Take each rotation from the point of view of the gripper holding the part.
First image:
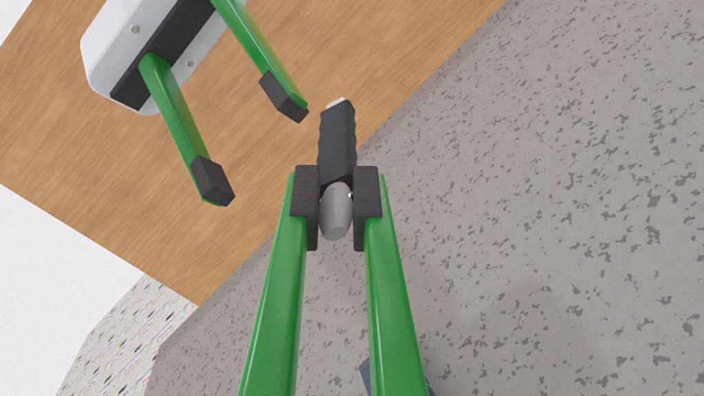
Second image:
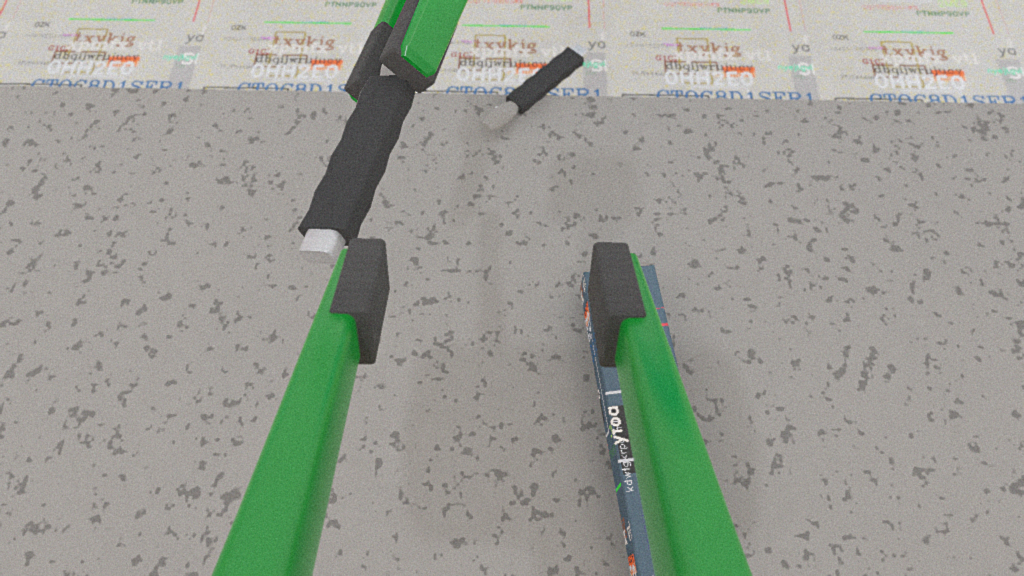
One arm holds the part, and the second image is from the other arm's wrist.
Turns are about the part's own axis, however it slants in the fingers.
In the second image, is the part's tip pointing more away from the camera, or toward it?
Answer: Toward
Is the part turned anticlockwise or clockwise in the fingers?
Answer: Anticlockwise
